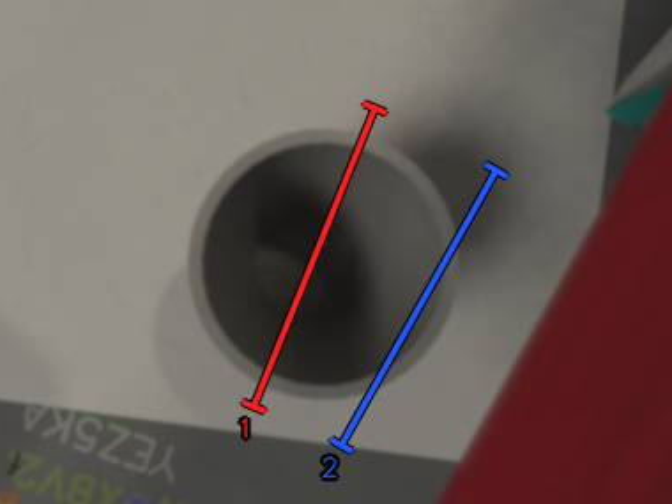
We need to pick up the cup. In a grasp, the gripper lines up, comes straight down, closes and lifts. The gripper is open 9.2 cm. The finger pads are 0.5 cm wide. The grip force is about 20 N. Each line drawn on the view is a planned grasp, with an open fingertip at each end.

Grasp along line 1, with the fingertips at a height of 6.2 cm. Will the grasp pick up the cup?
Yes
